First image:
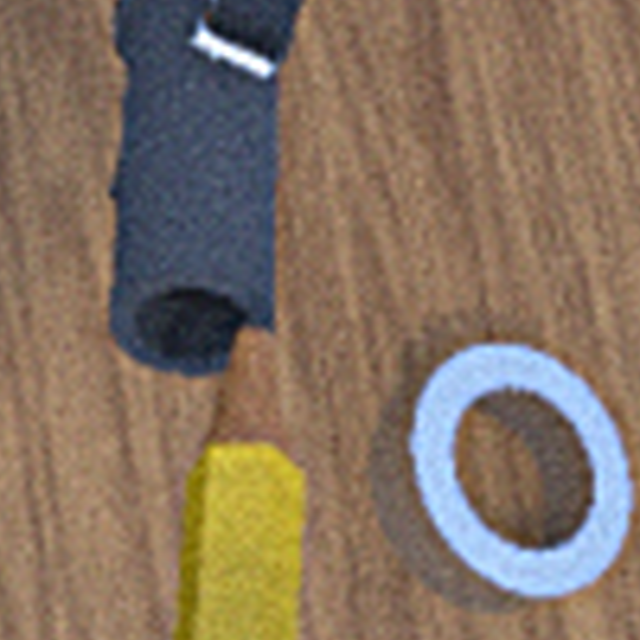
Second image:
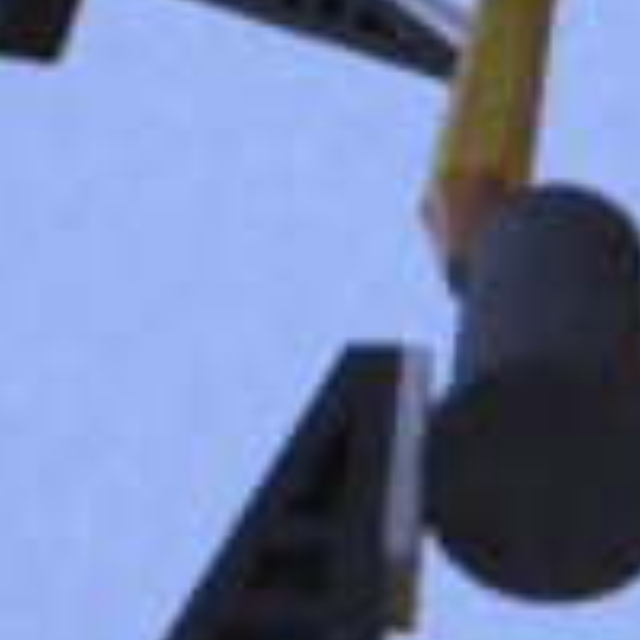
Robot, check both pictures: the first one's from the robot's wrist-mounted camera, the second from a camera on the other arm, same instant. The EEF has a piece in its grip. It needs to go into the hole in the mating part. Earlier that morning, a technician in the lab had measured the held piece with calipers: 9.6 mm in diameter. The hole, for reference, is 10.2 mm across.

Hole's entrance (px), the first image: (191,325)
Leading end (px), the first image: (256,296)
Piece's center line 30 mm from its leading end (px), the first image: (238,588)
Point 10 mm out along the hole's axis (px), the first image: (188,413)
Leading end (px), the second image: (456,294)
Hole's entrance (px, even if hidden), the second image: (556,270)
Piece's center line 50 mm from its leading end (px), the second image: (492,112)
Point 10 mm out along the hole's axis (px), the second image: (557,230)
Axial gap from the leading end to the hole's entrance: 1.9 mm
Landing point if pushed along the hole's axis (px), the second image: (455,302)
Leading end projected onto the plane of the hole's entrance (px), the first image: (256,279)
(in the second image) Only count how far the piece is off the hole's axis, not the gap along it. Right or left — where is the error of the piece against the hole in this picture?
Left
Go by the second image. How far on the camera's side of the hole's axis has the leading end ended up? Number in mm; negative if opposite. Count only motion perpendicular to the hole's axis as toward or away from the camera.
-3.2
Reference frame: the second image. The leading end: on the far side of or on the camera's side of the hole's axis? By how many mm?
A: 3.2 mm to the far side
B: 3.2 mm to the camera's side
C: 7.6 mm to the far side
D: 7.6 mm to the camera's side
A
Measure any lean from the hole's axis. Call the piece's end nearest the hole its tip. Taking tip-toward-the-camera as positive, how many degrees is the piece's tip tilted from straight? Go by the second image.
-2 degrees
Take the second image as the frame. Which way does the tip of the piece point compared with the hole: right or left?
Left
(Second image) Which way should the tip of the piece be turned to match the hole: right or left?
Right
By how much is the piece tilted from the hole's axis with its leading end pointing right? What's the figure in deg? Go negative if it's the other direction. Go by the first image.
2
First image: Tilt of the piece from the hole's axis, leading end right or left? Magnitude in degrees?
Right, 2°
